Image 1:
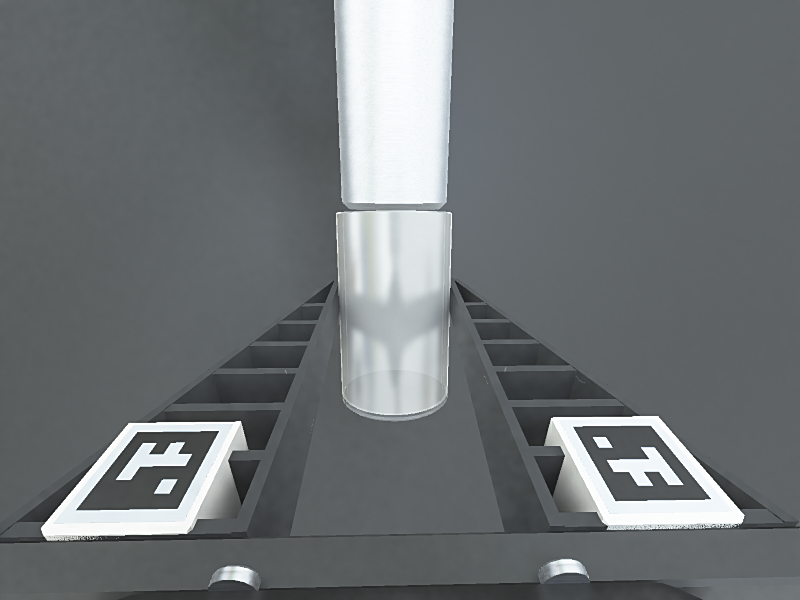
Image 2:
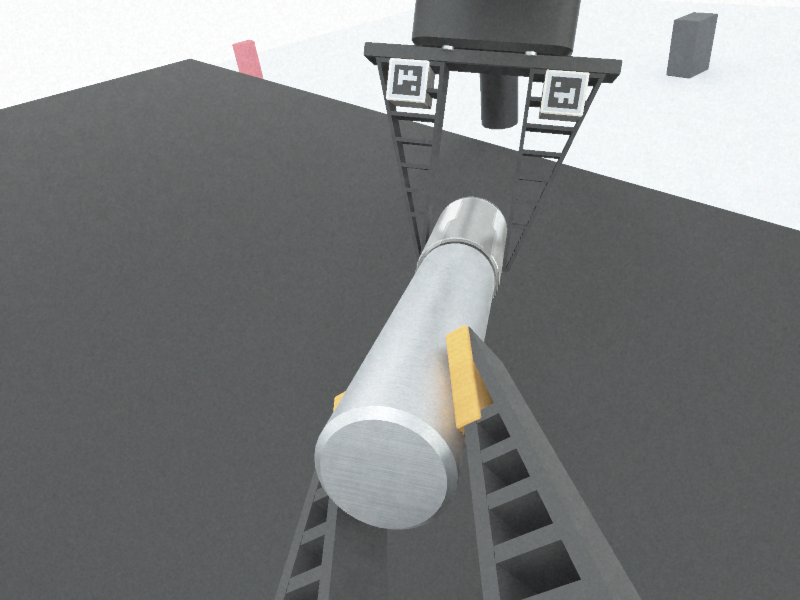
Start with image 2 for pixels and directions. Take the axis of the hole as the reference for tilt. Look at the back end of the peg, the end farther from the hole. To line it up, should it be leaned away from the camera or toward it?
Away
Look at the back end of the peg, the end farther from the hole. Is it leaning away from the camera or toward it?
Toward it
